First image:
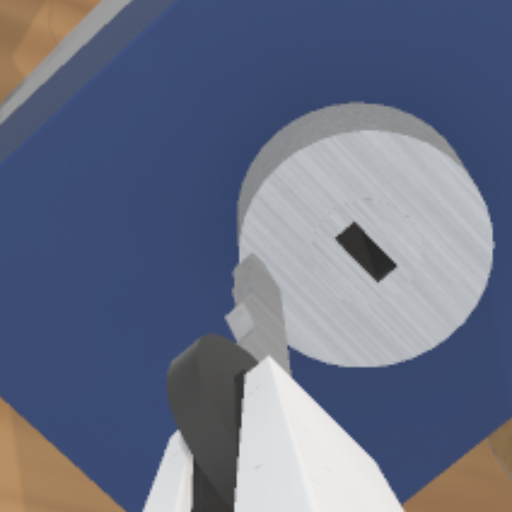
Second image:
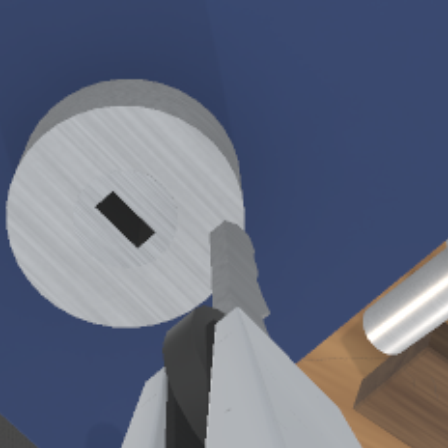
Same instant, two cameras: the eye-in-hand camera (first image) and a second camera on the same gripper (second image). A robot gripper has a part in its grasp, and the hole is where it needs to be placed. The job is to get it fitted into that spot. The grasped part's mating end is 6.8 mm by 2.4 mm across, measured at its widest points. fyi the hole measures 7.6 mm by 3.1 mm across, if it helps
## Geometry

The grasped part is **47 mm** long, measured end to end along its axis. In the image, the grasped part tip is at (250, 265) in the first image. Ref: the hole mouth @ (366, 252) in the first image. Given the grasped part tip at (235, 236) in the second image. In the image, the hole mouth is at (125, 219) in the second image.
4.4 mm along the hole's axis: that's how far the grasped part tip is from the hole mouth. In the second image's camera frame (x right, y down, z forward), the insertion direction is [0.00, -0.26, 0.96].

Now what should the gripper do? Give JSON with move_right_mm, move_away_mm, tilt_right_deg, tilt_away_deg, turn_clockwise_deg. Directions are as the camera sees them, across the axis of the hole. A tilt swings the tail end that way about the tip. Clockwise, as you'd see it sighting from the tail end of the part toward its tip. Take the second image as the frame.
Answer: {"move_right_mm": -13.3, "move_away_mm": 0.0, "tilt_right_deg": 0, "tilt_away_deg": 0, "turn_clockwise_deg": -1}
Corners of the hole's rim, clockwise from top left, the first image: (334, 238), (354, 221), (397, 266), (377, 283)
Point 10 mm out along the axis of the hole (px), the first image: (377, 288)
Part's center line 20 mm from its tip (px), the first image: (256, 347)
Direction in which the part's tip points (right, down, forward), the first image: [0.00, -0.26, 0.96]
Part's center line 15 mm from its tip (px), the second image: (241, 293)
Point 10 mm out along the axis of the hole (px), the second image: (120, 253)
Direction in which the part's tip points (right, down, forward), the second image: [0.00, -0.26, 0.96]
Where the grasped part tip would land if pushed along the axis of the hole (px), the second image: (234, 221)
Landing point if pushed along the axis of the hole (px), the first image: (249, 250)
